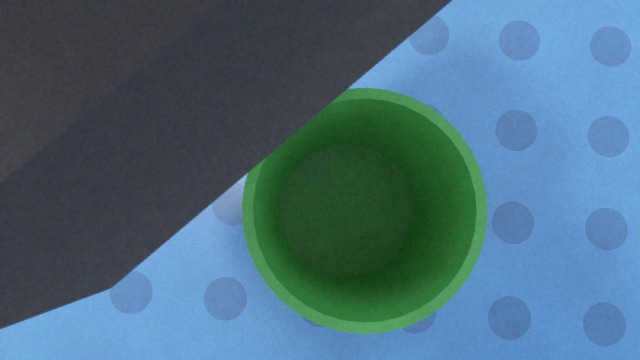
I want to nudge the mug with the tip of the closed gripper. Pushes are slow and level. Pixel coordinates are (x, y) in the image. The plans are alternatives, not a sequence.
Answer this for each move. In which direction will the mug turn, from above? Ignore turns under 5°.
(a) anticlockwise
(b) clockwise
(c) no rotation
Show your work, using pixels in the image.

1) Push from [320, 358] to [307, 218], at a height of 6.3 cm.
Center of mass: [339, 201]
Looking along the push, its line passes 1.5 cm left of the center of mass.
Pushing on the left turns it clockwise.
Answer: b

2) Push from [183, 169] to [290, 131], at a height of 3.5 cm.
Center of mass: [339, 201]
Looking along the push, its line passes 3.9 cm left of the center of mass.
Pushing on the left turns it clockwise.
Answer: b
